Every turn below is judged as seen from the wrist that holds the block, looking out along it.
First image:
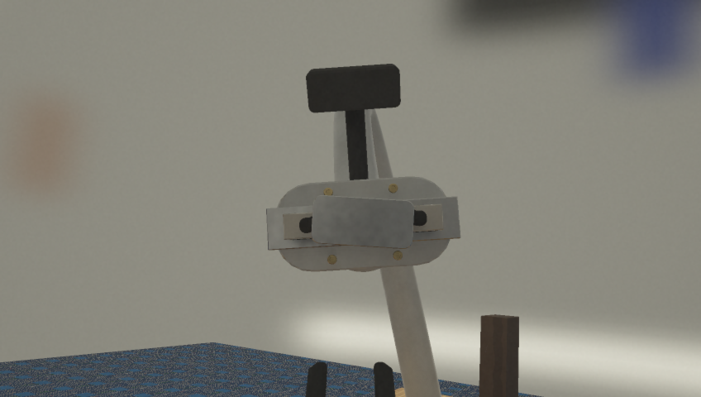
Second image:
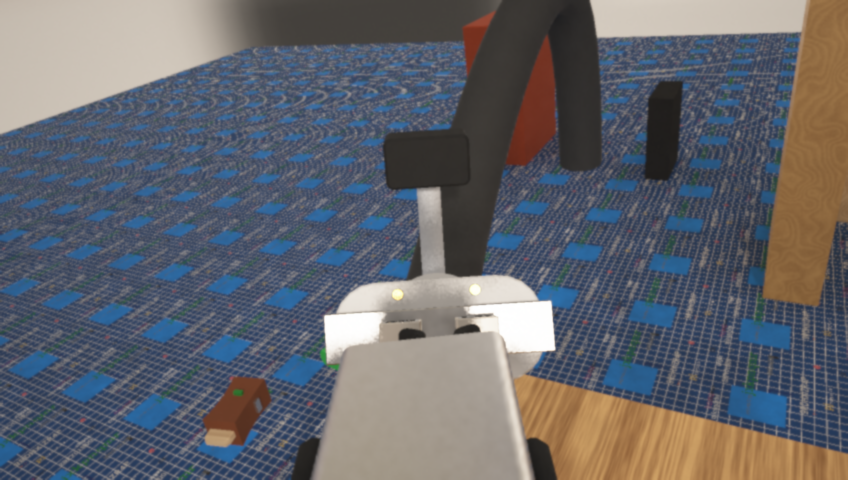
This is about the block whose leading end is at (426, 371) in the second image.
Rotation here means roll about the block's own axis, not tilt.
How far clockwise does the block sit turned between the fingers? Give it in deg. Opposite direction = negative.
-7.2
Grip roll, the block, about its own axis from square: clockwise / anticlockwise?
Anticlockwise
